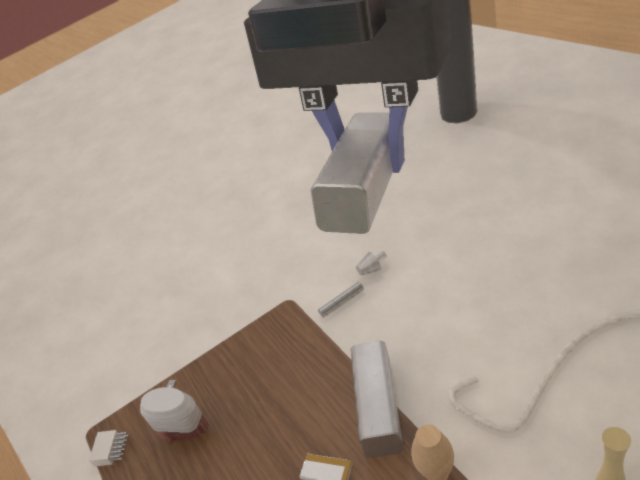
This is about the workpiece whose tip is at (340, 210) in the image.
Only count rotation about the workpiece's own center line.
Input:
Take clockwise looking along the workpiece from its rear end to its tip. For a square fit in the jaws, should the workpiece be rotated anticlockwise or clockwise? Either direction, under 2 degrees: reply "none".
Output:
Clockwise
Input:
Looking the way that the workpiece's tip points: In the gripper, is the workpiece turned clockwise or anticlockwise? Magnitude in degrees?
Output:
Anticlockwise, 3.2 degrees
